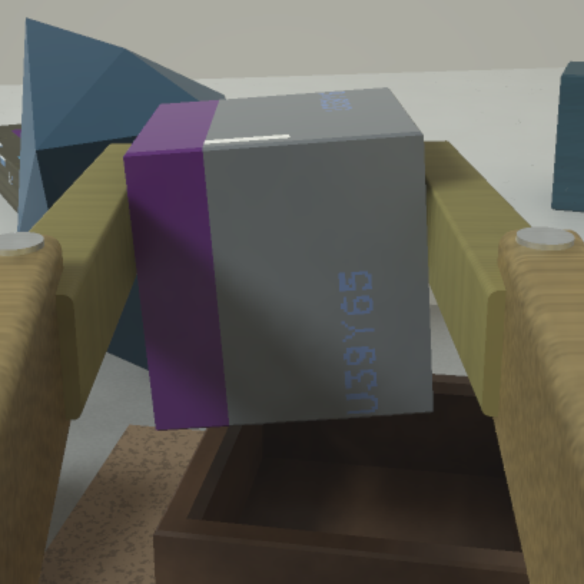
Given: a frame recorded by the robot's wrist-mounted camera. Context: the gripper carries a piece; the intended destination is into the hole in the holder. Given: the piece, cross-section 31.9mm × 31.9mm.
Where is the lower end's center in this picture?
[292, 364]

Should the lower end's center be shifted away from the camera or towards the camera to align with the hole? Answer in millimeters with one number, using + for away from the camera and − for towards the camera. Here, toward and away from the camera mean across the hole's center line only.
-6

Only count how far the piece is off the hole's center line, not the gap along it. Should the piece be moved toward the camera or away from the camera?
toward the camera

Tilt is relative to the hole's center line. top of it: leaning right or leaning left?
left

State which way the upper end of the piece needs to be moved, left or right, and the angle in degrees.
Right, 4 degrees

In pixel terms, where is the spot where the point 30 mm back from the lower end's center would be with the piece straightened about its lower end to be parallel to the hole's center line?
[291, 138]

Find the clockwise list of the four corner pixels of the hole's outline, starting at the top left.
[261, 372], [513, 391], [531, 546], [199, 513]

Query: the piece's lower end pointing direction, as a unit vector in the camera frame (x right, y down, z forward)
[0.07, 0.96, 0.27]

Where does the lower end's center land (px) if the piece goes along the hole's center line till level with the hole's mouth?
[292, 419]

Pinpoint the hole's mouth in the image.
[374, 445]

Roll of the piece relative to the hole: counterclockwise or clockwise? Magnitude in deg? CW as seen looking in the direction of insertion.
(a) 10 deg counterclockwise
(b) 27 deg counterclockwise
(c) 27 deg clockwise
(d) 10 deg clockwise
a

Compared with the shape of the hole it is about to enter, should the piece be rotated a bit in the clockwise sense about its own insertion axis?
Yes

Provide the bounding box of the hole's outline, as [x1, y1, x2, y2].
[199, 372, 531, 546]

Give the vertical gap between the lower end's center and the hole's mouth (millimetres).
8 mm
